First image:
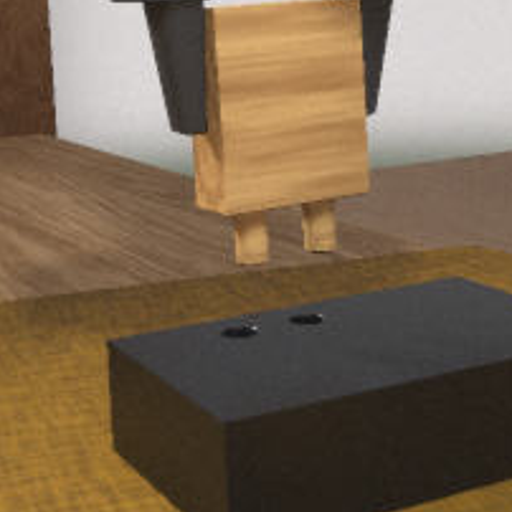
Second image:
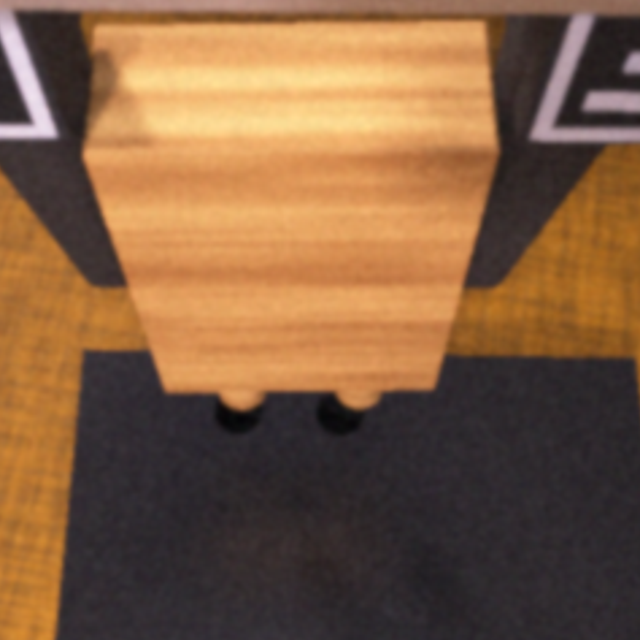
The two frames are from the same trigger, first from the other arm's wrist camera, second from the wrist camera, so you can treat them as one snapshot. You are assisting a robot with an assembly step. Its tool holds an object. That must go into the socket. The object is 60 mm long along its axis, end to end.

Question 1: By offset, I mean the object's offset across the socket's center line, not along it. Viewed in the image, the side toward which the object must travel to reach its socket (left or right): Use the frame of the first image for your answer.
Left
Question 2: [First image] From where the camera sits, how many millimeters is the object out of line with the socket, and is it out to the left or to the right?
3.9 mm, to the right
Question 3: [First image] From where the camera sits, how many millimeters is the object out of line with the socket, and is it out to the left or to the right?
3.9 mm, to the right
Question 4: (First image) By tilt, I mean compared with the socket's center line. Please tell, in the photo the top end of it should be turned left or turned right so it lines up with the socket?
right
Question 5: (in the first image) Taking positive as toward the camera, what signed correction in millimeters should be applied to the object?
-2.7 mm
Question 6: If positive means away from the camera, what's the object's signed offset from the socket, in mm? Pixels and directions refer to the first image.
-2.7 mm
